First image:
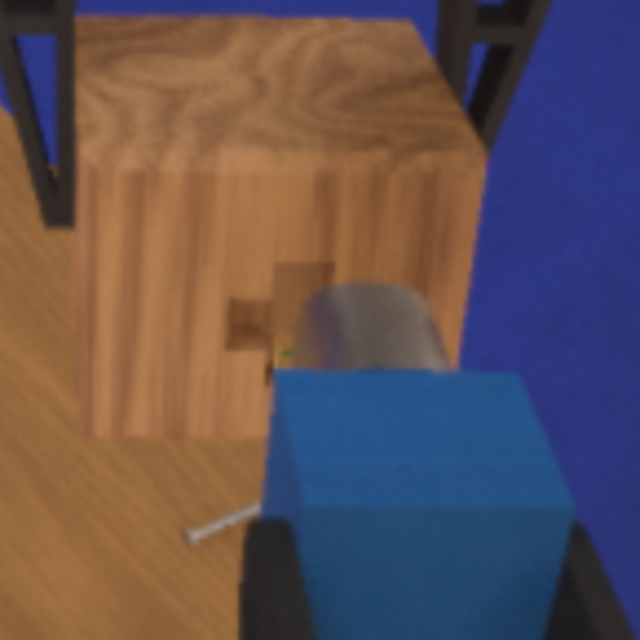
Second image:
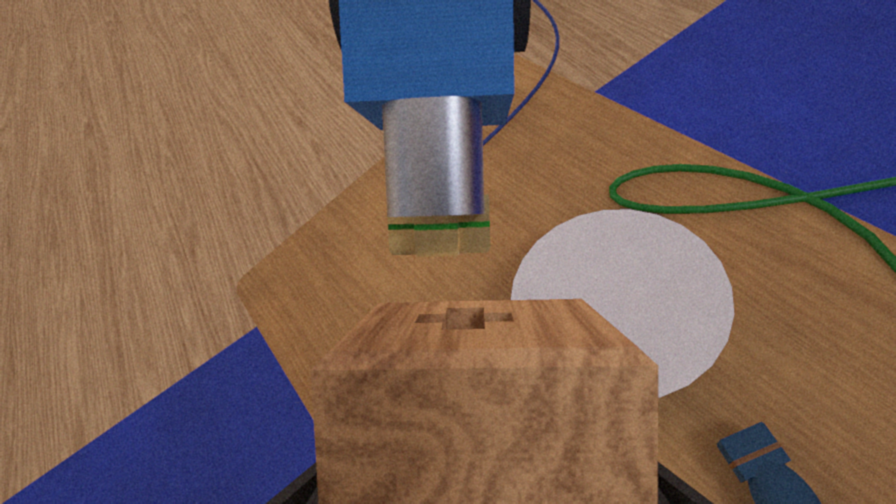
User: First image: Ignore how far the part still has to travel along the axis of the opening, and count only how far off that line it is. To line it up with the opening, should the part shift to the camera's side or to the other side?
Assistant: the other side
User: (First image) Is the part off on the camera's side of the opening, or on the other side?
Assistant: the camera's side
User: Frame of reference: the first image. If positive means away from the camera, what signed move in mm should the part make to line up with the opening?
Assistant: +2 mm
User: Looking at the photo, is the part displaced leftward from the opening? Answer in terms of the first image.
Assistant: No
